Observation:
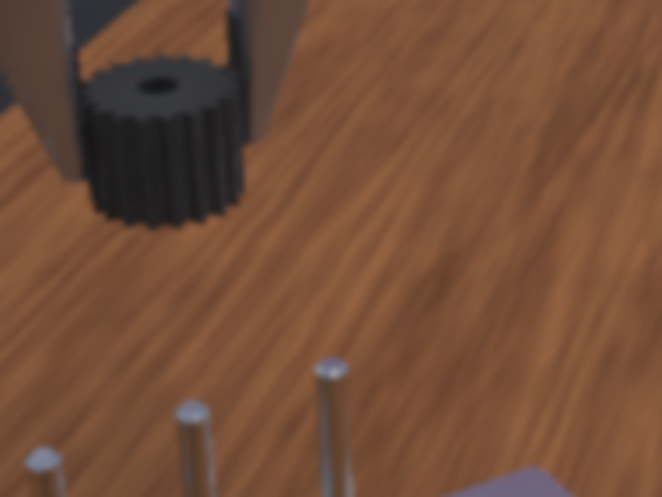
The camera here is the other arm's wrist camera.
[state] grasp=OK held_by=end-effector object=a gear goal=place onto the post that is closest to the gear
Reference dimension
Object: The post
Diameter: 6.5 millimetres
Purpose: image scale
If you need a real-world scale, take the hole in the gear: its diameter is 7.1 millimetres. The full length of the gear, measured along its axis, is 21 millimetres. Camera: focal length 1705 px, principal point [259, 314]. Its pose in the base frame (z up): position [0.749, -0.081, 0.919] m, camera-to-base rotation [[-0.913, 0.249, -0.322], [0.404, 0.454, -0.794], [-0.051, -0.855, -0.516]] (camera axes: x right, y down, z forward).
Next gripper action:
Move the gear 1 mm right and 5 mm to the near side. Then slide it straight on.
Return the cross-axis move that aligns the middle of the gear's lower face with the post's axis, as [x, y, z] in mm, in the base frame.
[0.7, 4.9, 0.0]
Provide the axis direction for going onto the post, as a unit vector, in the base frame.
[0.00, 0.00, -1.00]
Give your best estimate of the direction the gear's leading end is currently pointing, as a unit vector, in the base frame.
[0.00, -0.01, -1.00]
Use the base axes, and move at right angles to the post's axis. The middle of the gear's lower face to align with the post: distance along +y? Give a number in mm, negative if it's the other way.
+5
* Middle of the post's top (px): [191, 407]
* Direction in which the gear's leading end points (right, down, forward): [0.05, 0.85, 0.52]
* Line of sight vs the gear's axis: 63°
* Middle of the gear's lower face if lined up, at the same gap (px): [174, 205]
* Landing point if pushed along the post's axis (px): [185, 394]
